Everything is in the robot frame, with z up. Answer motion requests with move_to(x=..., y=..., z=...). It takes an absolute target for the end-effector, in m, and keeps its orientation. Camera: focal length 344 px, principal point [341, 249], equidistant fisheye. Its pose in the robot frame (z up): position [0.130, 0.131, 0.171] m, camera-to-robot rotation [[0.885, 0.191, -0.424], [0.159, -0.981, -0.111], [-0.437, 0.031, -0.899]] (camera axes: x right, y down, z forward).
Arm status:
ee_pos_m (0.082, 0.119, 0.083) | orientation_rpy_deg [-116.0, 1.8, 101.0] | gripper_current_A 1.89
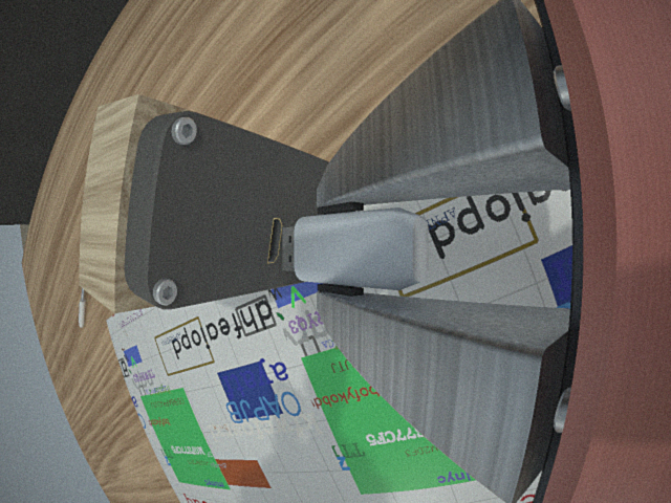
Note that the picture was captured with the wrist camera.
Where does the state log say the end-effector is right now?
(0.082, 0.119, 0.083)
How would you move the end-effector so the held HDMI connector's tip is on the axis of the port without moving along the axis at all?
move_to(x=0.082, y=0.121, z=0.086)
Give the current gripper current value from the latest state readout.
1.89 A
